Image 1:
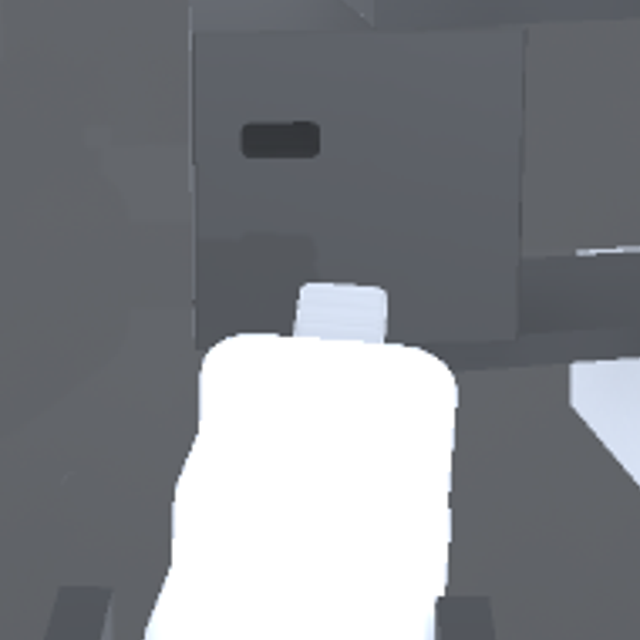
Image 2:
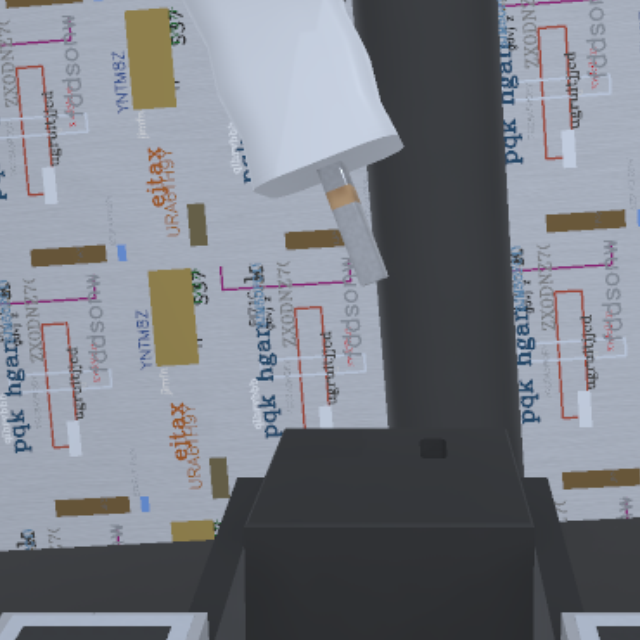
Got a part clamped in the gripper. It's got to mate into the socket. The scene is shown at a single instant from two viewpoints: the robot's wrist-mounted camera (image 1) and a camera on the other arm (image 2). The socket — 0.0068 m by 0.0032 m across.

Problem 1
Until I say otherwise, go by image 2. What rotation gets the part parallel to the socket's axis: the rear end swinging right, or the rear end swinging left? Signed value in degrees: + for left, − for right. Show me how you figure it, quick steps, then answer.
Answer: Tip at (375, 281)
30 mm back along its center line: (283, 41)
If it were straight, that would be at (374, 16)
The difference has a component of 93.9 px left
At about 8.74 px/mm, that's 93.9 / 8.74 = 10.7 mm
Its rear end leans asin(10.7 / 30) = 21° that way, so its tip points right
Final answer: -21
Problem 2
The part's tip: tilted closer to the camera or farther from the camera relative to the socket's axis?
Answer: closer
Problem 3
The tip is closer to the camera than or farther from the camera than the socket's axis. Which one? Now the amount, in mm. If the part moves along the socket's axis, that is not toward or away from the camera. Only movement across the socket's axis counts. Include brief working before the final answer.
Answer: Image 2: tip at (375, 281), socket at (433, 448)
Image 1: tip at (344, 299), socket at (280, 140)
Let g be the gap along the axis, d the offset away from image 2's camera, and s the offset to the right in image 2
s ≈ -6.8 mm
In image 2 it looks 18.4 mm out along the axis: 0.94 g + 0.34 d + 0.01 s = 18.4
In image 1 it looks 1.9 mm across the axis (right is positive): -0.98 d + 0.21 s = 1.9
Solving: g = 20.9 mm, d = -3.4 mm
Final answer: closer, 3.4 mm
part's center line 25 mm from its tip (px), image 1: (311, 557)
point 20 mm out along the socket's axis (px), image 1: (297, 210)
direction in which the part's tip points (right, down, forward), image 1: [0.10, -0.54, 0.83]
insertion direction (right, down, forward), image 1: [-0.07, -0.21, 0.98]
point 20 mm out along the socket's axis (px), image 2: (433, 283)
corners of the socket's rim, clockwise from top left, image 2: (419, 438), (445, 438), (447, 458), (420, 458)
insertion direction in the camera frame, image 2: [0.00, 1.00, 0.09]
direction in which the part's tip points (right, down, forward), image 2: [0.36, 0.93, -0.09]
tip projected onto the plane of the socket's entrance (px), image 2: (375, 458)
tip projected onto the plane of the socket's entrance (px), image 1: (321, 215)
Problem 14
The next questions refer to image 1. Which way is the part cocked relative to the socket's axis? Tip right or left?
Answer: right
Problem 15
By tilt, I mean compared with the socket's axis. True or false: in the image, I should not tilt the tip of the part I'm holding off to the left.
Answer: False
